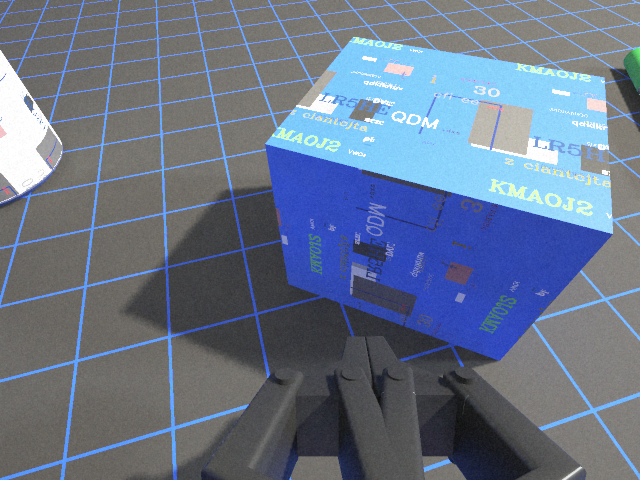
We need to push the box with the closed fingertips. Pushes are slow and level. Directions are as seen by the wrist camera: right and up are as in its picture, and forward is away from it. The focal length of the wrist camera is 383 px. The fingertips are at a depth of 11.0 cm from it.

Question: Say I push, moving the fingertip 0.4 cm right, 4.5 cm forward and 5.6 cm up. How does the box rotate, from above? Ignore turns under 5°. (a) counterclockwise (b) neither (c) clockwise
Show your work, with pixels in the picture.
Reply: The push goes from (364, 361) to (361, 188).
In the picture, it goes mostly up.
The center of mass is at (424, 194).
The push's line passes left of the center of mass.
Pushing up, left of the center of mass, turns it clockwise.
Answer: c
